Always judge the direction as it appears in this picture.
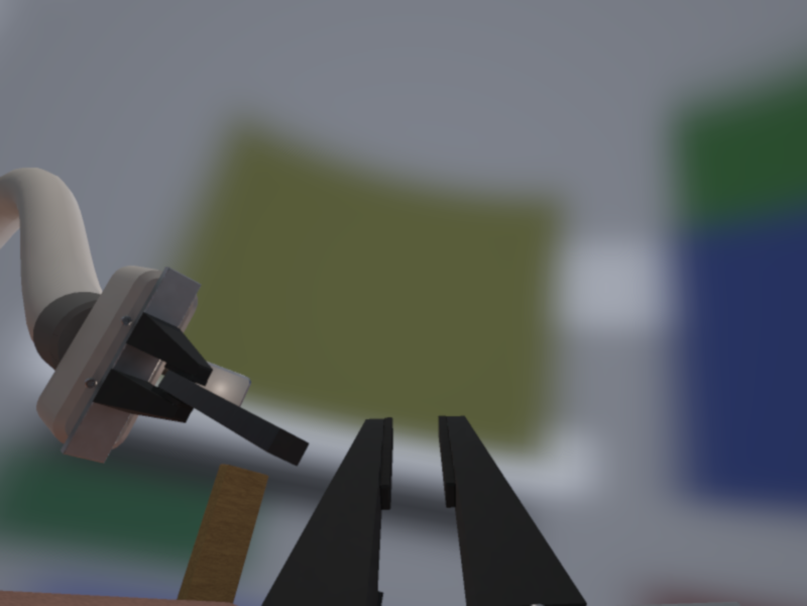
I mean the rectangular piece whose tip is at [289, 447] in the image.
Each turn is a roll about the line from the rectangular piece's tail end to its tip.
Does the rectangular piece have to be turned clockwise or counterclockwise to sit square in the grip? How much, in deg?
Counterclockwise, 6 degrees
